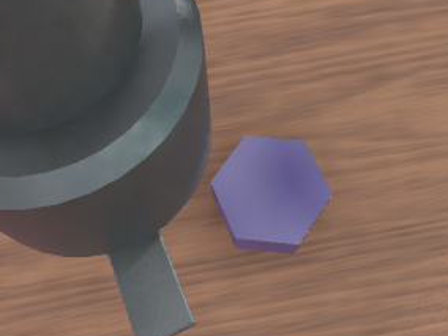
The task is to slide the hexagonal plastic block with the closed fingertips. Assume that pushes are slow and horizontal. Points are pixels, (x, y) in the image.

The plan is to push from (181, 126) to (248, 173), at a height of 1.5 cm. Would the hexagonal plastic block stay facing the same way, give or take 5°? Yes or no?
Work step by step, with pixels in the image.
In the image, it goes mostly right.
The center of mass is at (269, 194). Projected to the push's height, it's at (270, 190).
The push's line passes through the center of mass.
Pushing right, through the center of mass, slides it with almost no turn.
Answer: Yes
